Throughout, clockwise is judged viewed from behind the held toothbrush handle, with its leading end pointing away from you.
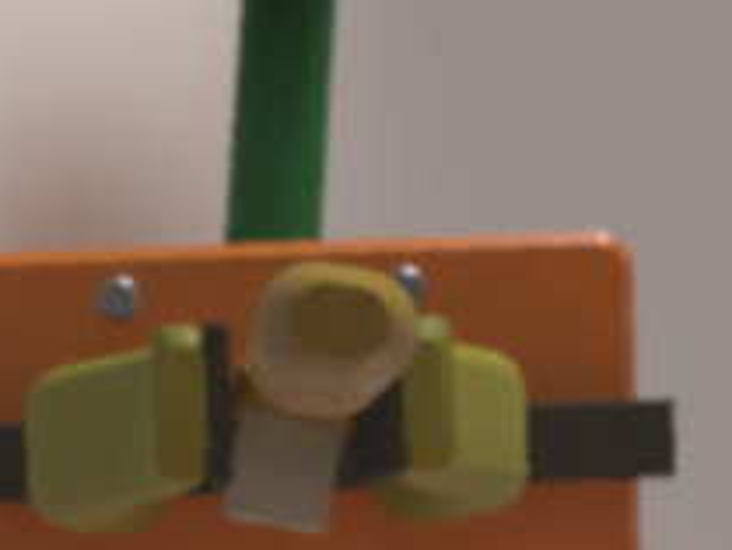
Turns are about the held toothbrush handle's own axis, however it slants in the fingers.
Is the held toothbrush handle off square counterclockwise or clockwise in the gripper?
Counterclockwise

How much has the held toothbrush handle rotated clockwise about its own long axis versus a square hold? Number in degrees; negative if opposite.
-12.0
